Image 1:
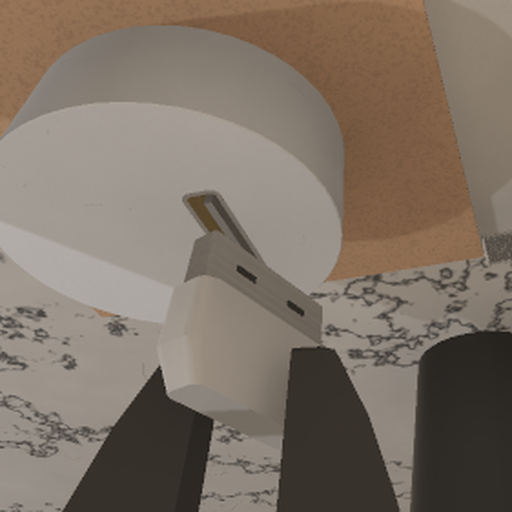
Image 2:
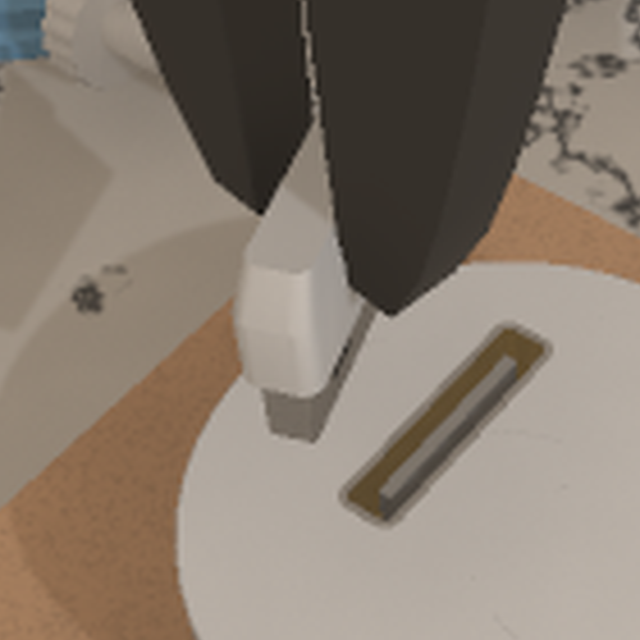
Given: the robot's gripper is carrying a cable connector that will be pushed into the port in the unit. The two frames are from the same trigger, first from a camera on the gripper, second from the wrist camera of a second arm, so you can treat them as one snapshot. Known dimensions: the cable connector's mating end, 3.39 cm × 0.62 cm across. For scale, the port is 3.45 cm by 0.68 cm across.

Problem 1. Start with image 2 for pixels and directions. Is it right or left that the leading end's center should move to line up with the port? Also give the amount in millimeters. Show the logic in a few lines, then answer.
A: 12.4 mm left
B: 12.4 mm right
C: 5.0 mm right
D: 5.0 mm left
Leading end at [341, 334], port at [449, 420]
Gap along the axis ≈ 14.1 mm
Pushed straight in, it lands at [350, 404]
Its miss has a component of 96.6 px left
Scale that way ≈ 7.78 px/mm
Offset = 96.6 / 7.78 = 12.4 mm
=> B
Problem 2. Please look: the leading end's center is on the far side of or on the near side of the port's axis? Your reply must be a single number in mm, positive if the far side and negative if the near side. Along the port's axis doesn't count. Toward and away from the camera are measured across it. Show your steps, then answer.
Image 2: leading end at [341, 334], port at [449, 420]
Image 1: leading end at [262, 275], port at [231, 241]
Let g be the gap along the axis, d the offset away from image 2's camera, and s the offset to the right in image 2
s ≈ -12.4 mm
In image 2 it looks 11.5 mm out along the axis: 0.61 g + 0.79 d + 0.03 s = 11.5
In image 1 it looks 7.7 mm across the axis (right is positive): 0.95 d - 0.3 s = 7.7
Solving: g = 14.0 mm, d = 4.2 mm
=> 4.2
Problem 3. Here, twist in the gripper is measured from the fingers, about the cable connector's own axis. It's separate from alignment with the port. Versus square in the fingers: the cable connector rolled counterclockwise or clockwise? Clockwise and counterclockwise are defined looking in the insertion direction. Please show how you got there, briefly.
Across its leading end, its midline runs from [317, 328] to [365, 339]
Square in the fingers, that would run from [324, 320] to [358, 347]
So it's rolled about 28° counterclockwise
=> Counterclockwise
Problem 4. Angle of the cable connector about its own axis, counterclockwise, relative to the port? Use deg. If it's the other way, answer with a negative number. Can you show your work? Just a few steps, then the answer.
Across its leading end, its midline runs from [317, 328] to [365, 339]
Matched to the port, that would run from [322, 323] to [361, 345]
So it's rolled about 19° counterclockwise
=> 19
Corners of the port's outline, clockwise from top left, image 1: [185, 198], [214, 192], [271, 279], [246, 283]
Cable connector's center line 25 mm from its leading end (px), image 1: [244, 406]
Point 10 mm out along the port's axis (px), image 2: [446, 371]
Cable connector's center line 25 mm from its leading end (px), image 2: [322, 190]
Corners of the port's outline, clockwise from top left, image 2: [506, 325], [548, 348], [386, 523], [343, 497]
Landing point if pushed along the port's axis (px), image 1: [270, 219]
